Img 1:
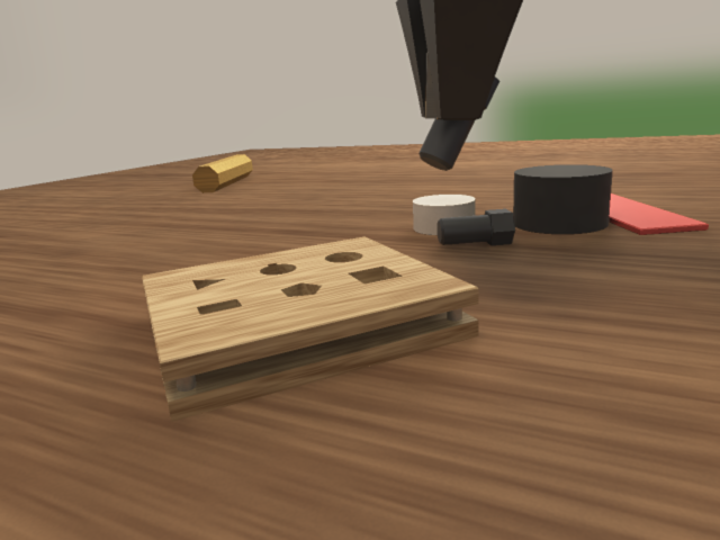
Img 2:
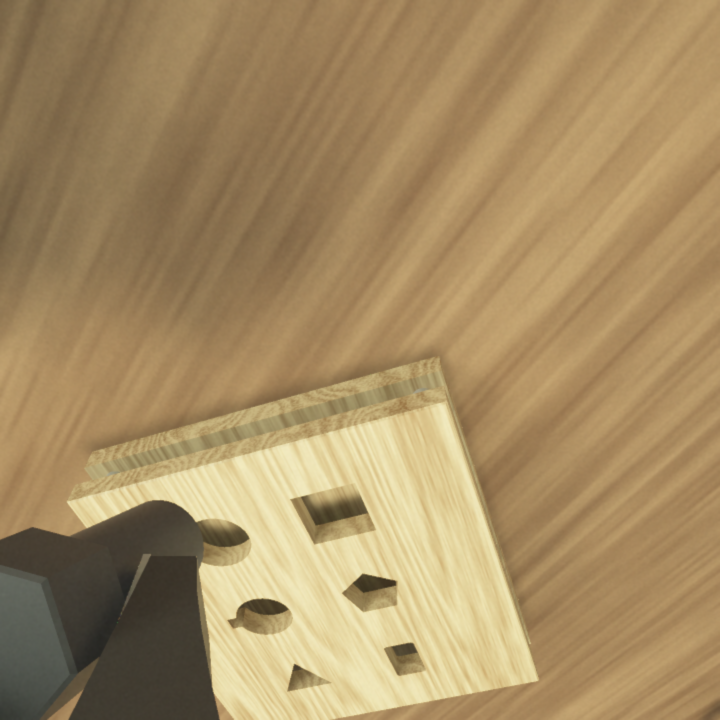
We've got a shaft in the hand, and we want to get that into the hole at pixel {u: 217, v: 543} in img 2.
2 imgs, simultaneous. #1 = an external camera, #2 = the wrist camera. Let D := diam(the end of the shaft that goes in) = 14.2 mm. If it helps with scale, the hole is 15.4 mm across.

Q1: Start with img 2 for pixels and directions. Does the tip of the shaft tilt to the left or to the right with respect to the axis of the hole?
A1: Right
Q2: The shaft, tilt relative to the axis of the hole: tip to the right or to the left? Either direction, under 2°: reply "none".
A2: Right
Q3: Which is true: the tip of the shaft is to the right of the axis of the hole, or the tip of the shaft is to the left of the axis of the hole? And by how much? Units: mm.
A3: Left, 9.2 mm
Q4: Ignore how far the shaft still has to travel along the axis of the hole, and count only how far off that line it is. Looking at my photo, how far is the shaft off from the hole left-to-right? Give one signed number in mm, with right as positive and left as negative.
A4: -9.2 mm
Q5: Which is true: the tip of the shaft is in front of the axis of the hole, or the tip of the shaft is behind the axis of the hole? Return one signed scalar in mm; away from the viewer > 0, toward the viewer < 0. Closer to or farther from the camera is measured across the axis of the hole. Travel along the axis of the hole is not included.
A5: -36.0
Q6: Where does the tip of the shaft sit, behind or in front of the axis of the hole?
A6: In front
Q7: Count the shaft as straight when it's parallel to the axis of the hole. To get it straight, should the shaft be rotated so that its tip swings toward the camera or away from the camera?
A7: Toward the camera
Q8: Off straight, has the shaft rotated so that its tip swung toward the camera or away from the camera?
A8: Away from the camera
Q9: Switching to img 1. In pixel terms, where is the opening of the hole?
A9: (343, 257)
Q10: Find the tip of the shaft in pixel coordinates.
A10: (434, 163)
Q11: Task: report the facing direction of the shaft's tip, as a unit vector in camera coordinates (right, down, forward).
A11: [-0.43, 0.90, 0.03]
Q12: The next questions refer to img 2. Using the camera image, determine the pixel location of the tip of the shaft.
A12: (164, 543)
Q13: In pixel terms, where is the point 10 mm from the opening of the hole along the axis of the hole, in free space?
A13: (208, 578)
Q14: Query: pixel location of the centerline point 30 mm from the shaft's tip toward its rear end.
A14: (37, 619)
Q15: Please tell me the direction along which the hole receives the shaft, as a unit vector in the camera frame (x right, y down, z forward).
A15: [0.00, -0.54, 0.84]
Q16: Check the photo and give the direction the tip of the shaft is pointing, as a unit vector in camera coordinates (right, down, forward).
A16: [0.19, -0.02, 0.98]
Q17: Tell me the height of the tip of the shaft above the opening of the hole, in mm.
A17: 34.3 mm
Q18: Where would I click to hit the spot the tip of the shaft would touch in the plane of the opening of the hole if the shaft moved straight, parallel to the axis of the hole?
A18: (207, 410)
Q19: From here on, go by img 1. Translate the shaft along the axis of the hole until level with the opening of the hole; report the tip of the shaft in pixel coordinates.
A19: (436, 250)
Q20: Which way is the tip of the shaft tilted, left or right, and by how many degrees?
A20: Left, 28 degrees
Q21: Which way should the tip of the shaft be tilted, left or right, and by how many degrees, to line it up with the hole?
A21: Right, 28 degrees
